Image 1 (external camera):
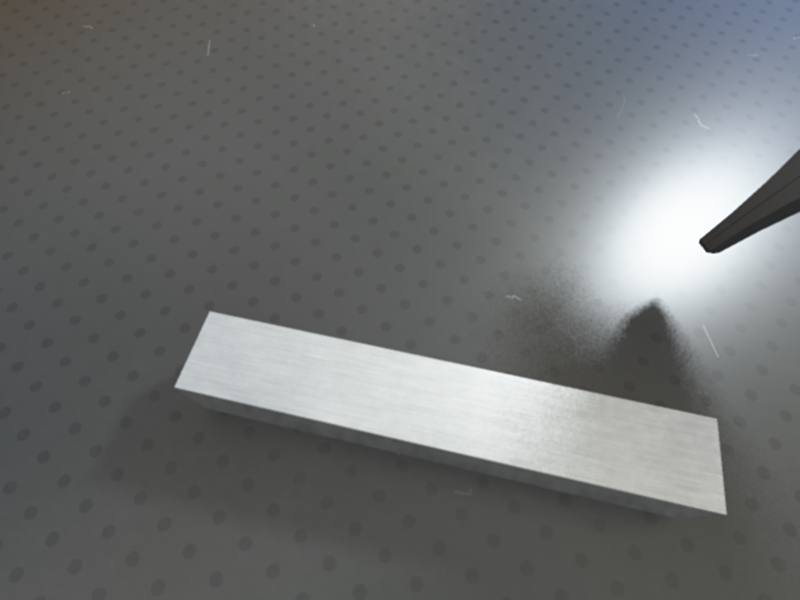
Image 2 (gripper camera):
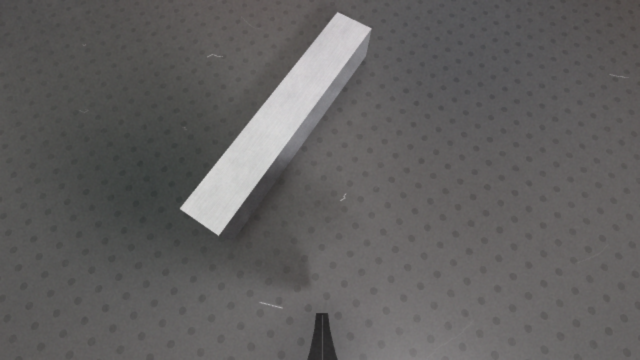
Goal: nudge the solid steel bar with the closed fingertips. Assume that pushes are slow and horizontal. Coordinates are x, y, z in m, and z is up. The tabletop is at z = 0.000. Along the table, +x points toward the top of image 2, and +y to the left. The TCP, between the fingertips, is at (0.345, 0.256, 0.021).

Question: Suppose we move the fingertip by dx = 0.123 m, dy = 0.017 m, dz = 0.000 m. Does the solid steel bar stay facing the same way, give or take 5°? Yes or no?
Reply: Yes

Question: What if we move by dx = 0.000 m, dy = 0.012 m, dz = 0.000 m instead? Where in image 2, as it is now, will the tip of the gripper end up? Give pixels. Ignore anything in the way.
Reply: (298, 319)
